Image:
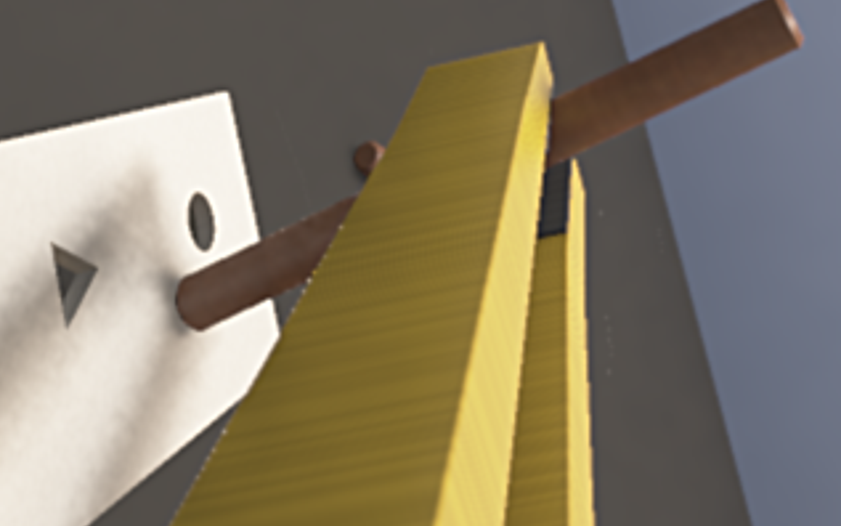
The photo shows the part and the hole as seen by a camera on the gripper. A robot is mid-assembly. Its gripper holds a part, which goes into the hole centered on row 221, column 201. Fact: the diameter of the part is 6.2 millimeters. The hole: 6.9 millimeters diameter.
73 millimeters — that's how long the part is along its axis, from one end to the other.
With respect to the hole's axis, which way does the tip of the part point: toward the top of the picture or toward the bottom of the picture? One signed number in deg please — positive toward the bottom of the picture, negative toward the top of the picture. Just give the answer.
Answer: +9.4

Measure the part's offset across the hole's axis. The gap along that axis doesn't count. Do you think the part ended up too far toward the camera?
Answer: Yes

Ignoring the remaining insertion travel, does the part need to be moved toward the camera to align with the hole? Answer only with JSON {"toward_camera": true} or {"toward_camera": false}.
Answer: {"toward_camera": false}

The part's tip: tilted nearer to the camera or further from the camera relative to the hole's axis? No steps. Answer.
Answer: further

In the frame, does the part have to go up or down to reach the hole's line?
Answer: It has to go up in the frame.

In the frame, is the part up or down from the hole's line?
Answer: It's down from the line in the frame.

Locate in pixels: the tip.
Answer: [188, 306]

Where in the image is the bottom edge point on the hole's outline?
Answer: [206, 252]

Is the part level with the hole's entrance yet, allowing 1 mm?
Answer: yes

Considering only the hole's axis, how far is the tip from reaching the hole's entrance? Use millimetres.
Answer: 0.6 mm

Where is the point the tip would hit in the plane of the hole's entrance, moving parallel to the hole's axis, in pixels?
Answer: [183, 307]

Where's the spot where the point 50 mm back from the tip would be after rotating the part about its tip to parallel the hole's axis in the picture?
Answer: [628, 185]

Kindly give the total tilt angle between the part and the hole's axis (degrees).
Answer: 9.9°
